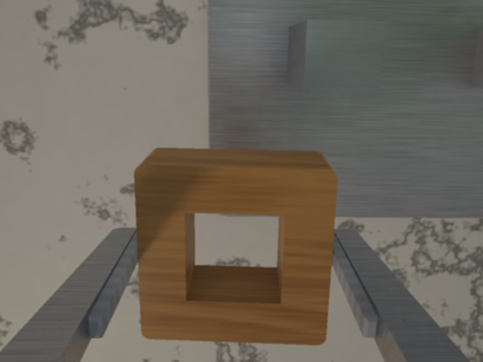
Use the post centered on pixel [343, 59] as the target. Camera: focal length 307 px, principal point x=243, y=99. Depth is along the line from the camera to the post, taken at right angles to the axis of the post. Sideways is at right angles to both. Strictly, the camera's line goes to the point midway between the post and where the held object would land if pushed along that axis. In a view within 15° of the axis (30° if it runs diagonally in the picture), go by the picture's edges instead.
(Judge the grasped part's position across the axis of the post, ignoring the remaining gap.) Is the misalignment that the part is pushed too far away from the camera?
Yes

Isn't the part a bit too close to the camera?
No

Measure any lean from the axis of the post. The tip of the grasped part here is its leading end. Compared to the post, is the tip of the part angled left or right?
Right.

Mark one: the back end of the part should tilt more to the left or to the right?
right

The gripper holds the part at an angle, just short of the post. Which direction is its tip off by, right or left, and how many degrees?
Right, 2 degrees

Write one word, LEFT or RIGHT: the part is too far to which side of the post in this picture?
LEFT
